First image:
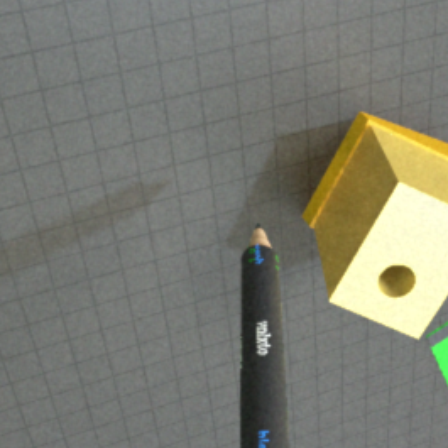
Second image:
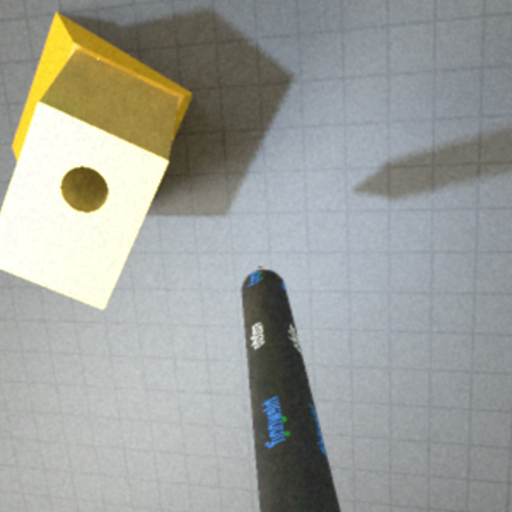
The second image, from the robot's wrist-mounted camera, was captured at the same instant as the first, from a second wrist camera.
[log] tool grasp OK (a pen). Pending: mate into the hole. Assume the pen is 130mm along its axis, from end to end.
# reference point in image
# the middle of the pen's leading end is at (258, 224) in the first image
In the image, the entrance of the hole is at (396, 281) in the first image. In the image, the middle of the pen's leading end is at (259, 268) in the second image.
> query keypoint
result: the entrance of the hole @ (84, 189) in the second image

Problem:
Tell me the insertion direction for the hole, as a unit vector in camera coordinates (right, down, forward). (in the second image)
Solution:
[0.00, -0.56, 0.83]

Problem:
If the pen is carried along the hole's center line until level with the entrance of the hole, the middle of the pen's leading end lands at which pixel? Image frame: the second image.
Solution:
(259, 265)

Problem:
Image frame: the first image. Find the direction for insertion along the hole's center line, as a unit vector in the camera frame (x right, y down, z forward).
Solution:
[0.00, -0.42, 0.91]

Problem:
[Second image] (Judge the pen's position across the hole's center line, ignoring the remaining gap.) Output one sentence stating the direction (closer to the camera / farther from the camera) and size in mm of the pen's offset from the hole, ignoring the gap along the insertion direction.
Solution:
The pen is 12 mm farther from the camera.

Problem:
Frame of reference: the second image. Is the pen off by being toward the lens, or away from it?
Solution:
Away from the lens, 12 mm.

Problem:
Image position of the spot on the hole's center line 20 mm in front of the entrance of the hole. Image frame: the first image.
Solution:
(411, 319)

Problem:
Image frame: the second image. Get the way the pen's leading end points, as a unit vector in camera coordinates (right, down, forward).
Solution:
[0.00, -0.43, 0.90]

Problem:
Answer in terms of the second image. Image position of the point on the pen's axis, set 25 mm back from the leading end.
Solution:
(266, 305)

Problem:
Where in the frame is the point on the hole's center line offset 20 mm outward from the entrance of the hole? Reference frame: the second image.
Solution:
(70, 227)

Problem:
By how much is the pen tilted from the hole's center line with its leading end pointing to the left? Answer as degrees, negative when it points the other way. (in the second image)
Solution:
-1

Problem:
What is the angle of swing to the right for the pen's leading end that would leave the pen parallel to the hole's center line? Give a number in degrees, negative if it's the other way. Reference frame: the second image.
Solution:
-1

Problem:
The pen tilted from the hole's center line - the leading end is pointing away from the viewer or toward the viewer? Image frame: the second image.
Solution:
Away

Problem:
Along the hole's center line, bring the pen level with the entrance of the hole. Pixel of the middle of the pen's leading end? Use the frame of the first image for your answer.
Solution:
(258, 222)

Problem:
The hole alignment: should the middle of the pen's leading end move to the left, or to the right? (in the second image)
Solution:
Left

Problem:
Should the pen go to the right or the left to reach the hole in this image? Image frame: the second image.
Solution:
The left

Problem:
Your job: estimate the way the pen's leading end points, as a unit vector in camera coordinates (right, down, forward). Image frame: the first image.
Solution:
[0.00, -0.55, 0.83]
